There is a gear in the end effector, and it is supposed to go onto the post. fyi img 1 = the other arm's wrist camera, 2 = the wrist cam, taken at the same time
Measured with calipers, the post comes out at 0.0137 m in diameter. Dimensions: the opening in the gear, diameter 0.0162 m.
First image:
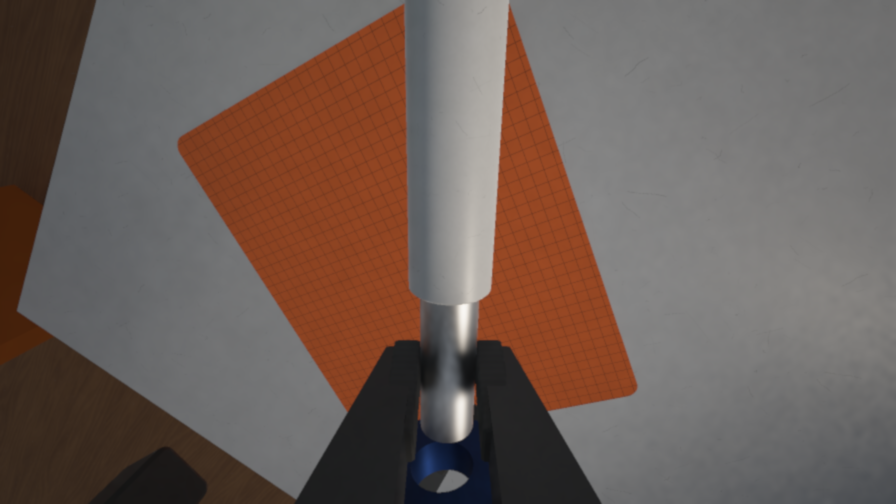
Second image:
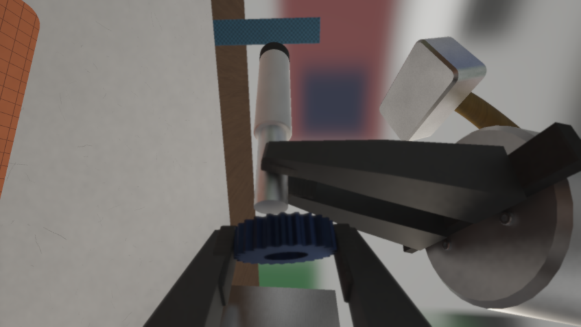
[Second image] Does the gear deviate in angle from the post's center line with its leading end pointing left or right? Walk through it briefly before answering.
Leading end at (284,228)
10 mm back along its center line: (286,255)
If it were straight, that would be at (284,255)
The difference has a component of 1.2 px right
At about 2.79 px/mm, that's 1.2 / 2.79 = 0.4 mm
Its rear end leans asin(0.4 / 10) = 2° that way, so its leading end points left
Final answer: Left

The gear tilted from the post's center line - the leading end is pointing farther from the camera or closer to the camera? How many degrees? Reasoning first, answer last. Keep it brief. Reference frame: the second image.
Leading end at (284,228)
10 mm back along its center line: (286,255)
If it were straight, that would be at (284,255)
The difference has a component of 0.7 px farther from the camera
At about 0.76 px/mm, that's 0.7 / 0.76 = 0.9 mm
Its rear end leans asin(0.9 / 10) = 5° that way, so its leading end points closer to the camera
Final answer: Closer, 5 degrees
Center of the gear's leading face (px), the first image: (442,464)
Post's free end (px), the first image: (446,422)
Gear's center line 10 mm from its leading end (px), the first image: (444,494)
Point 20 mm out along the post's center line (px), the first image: (445,478)
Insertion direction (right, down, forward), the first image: [0.02, -0.94, -0.33]
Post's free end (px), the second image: (271,207)
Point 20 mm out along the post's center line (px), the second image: (269,259)
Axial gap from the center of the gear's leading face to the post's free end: 8.8 mm
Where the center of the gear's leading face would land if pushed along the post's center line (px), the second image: (284,206)
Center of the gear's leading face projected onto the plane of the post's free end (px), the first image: (442,438)

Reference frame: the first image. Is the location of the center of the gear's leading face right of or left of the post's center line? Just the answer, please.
Left

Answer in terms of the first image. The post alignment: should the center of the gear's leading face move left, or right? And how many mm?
Right, 1.0 mm
